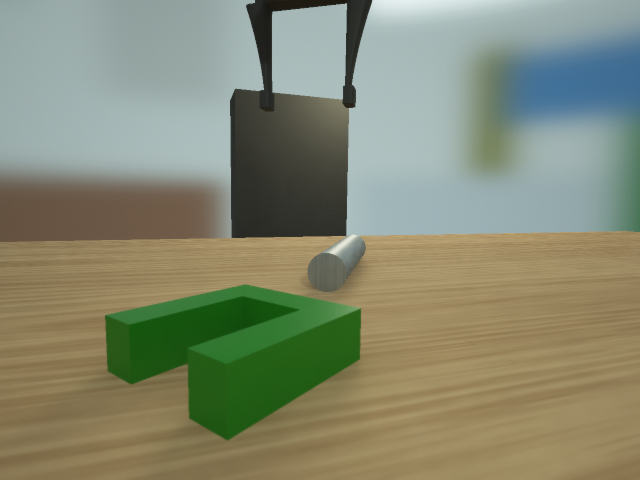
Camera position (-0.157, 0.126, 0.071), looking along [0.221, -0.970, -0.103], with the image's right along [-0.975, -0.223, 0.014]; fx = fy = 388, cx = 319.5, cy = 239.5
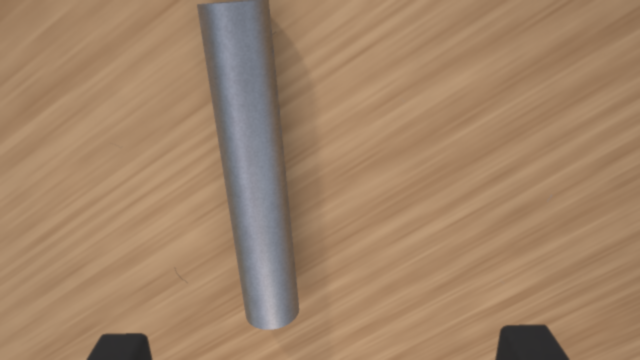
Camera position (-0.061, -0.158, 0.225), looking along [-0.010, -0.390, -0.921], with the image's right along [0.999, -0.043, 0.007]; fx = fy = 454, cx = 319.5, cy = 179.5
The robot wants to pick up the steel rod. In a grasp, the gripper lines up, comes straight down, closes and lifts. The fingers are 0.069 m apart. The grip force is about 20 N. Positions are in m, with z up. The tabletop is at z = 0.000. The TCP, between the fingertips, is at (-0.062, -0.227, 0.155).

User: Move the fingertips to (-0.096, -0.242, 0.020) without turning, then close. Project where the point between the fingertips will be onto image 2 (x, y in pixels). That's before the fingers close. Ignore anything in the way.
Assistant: (251, 177)

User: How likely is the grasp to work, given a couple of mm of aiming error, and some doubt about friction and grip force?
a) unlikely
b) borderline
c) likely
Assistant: b
